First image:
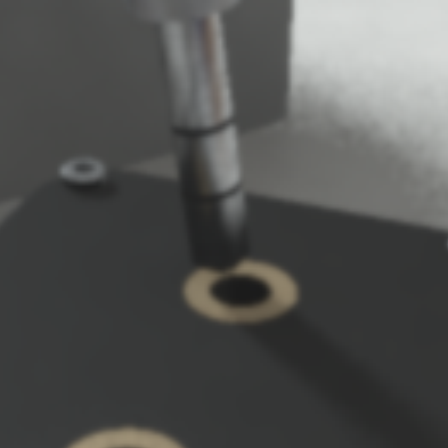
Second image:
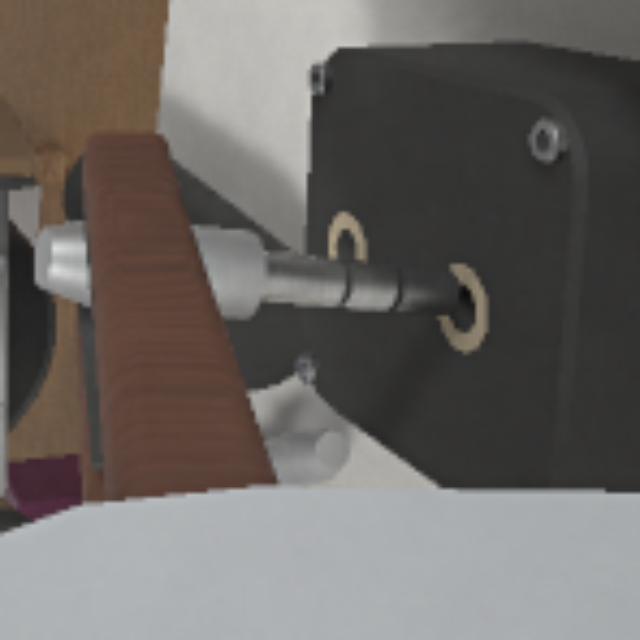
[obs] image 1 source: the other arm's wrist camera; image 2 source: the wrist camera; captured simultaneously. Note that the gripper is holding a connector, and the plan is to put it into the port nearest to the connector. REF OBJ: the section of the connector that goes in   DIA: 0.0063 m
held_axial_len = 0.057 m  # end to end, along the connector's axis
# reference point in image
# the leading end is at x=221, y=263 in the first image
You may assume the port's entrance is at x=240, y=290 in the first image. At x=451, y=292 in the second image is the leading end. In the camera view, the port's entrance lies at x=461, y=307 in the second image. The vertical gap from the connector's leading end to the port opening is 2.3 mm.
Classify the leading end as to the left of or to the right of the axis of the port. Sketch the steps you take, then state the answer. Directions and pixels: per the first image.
Leading end at x=221, y=263, port at x=240, y=290
Gap along the axis ≈ 2.3 mm
Pushed straight in, it lands at x=221, y=281
Its miss has a component of 20.0 px to the left
Scale that way ≈ 9.34 px/mm
Offset = 20.0 / 9.34 = 2.1 mm
=> Left
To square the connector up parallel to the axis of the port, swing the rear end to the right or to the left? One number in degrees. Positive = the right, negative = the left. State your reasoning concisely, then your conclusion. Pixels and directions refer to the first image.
Leading end at x=221, y=263
20 mm back along its center line: x=197, y=93
If it were straight, that would be at x=226, y=94
The difference has a component of 29.4 px to the left
At about 9.89 px/mm, that's 29.4 / 9.89 = 3.0 mm
Its rear end leans asin(3.0 / 20) = 9° that way, so its leading end points to the right
=> 9
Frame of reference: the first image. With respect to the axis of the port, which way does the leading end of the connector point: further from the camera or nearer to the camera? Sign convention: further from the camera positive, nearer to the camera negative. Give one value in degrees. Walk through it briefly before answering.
If it were straight, the connector would be seen about 59° from end-on
It's seen about 60° from end-on
Its rear end leans 60 - 59 = 1° further from the camera, so its leading end points nearer to the camera
=> -1
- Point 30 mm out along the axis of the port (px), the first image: x=250, y=31
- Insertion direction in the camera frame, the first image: [-0.07, 0.90, 0.43]
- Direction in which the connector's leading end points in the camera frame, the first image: [0.08, 0.91, 0.41]
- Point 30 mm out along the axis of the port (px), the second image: x=257, y=325
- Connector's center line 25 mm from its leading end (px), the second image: x=281, y=277
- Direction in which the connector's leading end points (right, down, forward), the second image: [0.96, 0.10, 0.27]
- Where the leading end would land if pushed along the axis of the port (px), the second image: x=467, y=291
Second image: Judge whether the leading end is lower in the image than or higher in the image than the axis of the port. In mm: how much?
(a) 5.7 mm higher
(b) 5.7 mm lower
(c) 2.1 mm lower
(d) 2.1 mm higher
d
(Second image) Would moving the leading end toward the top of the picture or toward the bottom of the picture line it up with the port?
Down
